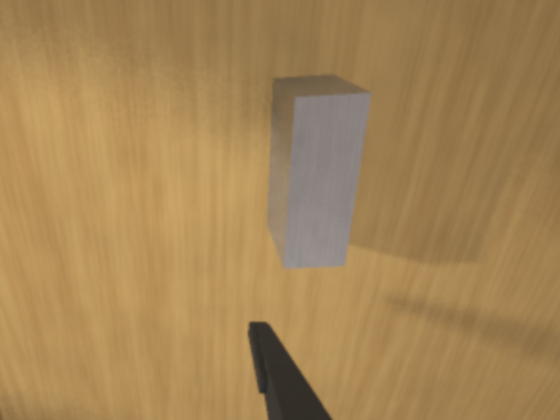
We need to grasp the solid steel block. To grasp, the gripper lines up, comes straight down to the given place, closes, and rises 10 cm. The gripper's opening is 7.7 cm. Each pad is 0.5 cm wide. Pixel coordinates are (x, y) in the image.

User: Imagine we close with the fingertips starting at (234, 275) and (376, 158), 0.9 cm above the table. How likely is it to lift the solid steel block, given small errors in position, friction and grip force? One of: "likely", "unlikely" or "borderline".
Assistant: unlikely
